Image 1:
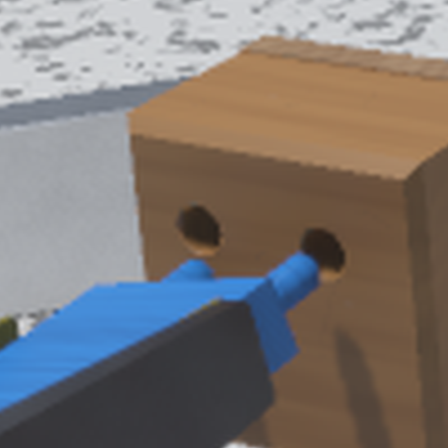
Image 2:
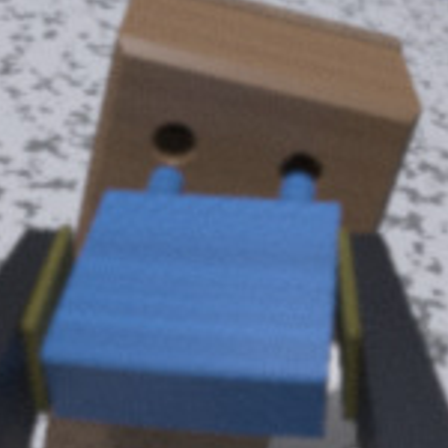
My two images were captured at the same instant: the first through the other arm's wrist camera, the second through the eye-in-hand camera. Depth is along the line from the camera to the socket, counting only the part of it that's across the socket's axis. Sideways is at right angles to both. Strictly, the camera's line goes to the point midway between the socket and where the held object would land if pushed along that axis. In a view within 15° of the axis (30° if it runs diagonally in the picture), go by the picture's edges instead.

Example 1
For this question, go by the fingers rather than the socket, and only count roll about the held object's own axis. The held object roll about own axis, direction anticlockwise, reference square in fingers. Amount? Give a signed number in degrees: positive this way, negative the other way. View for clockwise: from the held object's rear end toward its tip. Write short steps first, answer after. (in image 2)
Across its tip, its midline runs from [152, 177] to [314, 187]
Square in the fingers, that would run from [152, 177] to [314, 187]
So it's rolled about 0°
=> 0
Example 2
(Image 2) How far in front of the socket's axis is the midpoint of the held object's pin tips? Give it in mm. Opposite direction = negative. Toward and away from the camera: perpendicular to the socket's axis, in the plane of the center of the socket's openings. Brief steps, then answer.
Image 2: tip at [232, 182], socket at [237, 158]
Image 1: tip at [255, 271], socket at [259, 242]
Let g be the gap along the axis, d the offset away from image 2's camera, and s the offset to the right in image 2
s ≈ -0.5 mm
In image 2 it looks 3.0 mm out along the axis: 0.45 g + 0.89 d = 3.0
In image 1 it looks 1.9 mm out along the axis: 0.7 g + 0.27 d - 0.66 s = 1.9
Solving: g = 1.2 mm, d = 2.8 mm
=> -2.8
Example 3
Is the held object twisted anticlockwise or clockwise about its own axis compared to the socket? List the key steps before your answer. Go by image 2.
Across its tip, its midline runs from [152, 177] to [314, 187]
Matched to the socket, that would run from [153, 160] to [311, 204]
So it's rolled about 15° anticlockwise
=> Anticlockwise
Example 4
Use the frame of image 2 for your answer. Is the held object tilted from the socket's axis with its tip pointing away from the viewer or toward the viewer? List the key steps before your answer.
If it were straight, the held object would be seen about 28° from end-on
It's seen about 34° from end-on
Its rear end leans 34 - 28 = 6° away from the viewer, so its tip points toward the viewer
=> Toward
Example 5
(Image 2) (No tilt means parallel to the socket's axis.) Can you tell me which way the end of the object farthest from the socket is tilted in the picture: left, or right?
Left
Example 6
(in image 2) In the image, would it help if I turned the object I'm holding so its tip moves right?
No
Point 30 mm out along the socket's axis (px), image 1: [68, 367]
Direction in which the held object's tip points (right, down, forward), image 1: [0.54, -0.33, 0.77]
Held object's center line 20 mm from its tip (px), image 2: [209, 284]
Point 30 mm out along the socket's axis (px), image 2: [233, 297]
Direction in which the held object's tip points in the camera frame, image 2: [0.02, -0.47, 0.88]
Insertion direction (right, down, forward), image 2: [-0.09, -0.39, 0.92]
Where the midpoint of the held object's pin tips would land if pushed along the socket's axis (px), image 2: [233, 177]
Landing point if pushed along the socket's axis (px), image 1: [263, 266]
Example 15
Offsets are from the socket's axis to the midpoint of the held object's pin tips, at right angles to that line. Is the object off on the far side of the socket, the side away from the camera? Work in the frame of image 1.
Yes
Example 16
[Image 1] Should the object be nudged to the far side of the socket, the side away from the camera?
No
